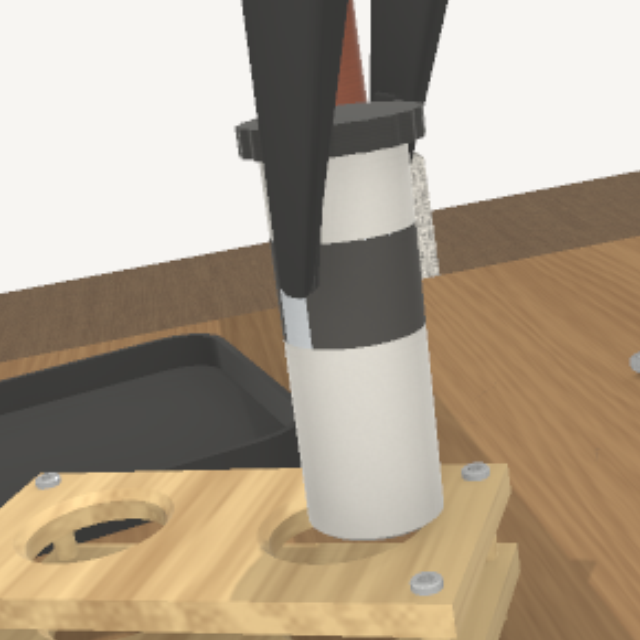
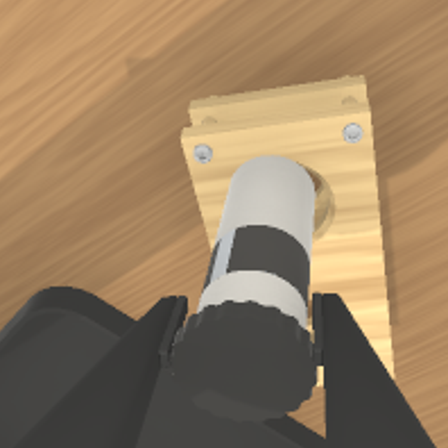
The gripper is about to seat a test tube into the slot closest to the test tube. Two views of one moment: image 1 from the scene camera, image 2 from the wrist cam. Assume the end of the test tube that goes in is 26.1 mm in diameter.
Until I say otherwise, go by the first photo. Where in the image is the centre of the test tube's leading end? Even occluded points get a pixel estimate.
[376, 514]
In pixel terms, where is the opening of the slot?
[342, 521]
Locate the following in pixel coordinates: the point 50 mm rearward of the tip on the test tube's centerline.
[346, 259]
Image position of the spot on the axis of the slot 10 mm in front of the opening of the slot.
[334, 474]
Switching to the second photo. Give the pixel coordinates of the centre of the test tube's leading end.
[272, 192]
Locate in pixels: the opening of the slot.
[281, 208]
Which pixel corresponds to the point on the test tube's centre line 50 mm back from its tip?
[255, 297]
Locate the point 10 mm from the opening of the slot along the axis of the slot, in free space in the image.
[280, 227]
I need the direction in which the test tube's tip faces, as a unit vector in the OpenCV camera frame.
[0.08, -0.61, 0.79]
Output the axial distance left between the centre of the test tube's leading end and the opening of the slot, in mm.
1 mm
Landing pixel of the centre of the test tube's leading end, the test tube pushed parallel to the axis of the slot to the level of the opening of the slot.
[272, 190]
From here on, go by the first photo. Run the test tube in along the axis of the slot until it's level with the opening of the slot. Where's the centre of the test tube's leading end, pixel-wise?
[377, 517]
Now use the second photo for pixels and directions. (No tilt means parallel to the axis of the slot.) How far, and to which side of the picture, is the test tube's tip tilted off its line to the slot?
3° to the right
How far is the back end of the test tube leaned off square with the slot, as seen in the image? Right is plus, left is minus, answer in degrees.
-3°
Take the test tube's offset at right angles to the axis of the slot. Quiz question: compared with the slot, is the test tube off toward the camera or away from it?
Toward it
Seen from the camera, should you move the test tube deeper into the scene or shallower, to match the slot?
Deeper
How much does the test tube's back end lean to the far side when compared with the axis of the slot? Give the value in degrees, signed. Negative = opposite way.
-1
